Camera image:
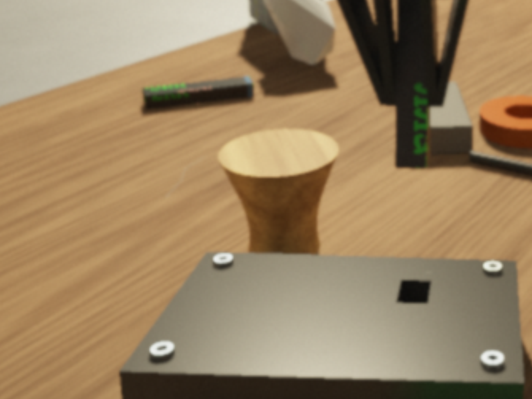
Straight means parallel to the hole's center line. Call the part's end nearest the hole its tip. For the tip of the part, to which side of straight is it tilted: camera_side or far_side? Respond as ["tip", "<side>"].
["tip", "camera_side"]
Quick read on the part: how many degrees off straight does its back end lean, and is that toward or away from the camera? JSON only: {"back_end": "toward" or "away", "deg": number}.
{"back_end": "away", "deg": 8}
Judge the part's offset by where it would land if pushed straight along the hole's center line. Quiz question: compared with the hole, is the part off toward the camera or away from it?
Toward it
